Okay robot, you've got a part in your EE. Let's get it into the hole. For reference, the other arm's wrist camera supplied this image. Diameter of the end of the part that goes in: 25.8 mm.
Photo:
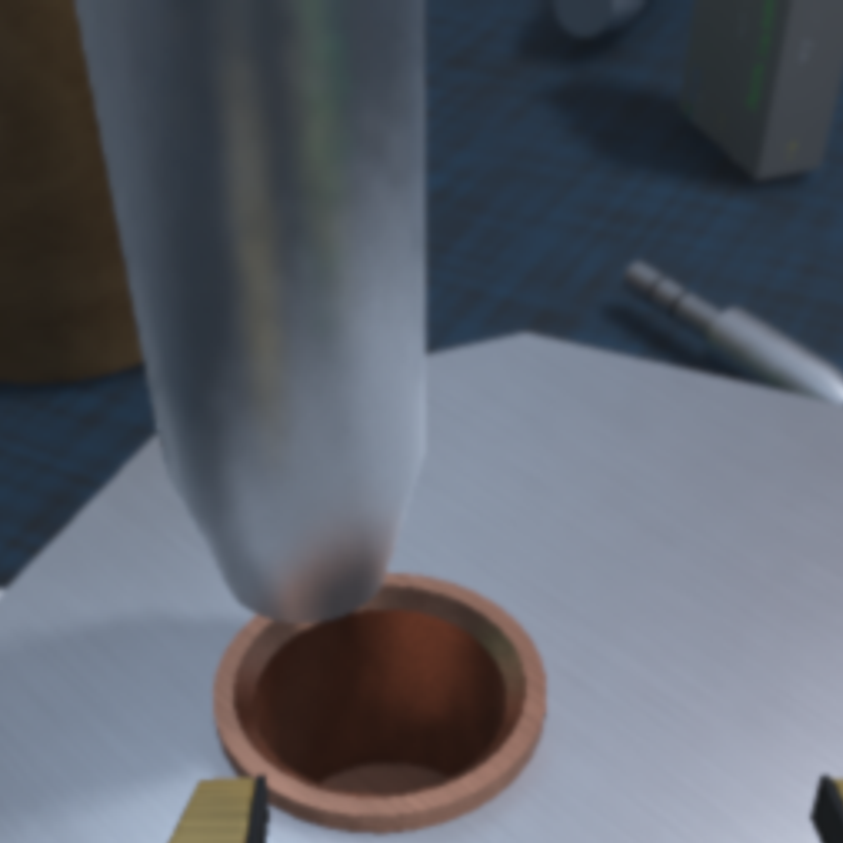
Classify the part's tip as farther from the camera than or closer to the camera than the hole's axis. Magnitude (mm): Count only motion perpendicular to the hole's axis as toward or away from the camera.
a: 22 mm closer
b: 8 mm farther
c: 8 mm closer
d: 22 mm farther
b
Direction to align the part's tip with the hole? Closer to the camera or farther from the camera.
closer
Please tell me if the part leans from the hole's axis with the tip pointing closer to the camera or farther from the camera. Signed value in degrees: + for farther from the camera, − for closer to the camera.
0.0
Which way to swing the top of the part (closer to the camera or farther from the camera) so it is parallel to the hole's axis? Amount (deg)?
0.0 degrees
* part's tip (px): [306, 566]
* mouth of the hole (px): [379, 683]
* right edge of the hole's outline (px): [506, 674]
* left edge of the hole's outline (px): [251, 693]
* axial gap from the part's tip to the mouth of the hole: 11 mm
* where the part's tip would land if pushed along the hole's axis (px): [313, 637]
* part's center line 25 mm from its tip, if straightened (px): [285, 359]
